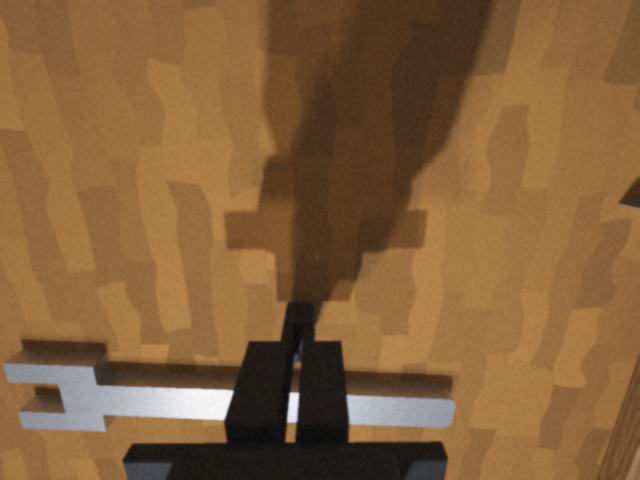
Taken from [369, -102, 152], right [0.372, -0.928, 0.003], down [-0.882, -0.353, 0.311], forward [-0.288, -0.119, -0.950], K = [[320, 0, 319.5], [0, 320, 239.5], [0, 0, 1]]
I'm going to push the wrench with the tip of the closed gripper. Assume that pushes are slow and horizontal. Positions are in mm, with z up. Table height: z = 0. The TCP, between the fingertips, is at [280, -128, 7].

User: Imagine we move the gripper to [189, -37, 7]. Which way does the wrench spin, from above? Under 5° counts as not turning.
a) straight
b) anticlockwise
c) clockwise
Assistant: b

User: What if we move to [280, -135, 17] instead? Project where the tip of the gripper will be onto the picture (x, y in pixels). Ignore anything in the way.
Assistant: [314, 337]

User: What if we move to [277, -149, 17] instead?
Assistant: [338, 351]
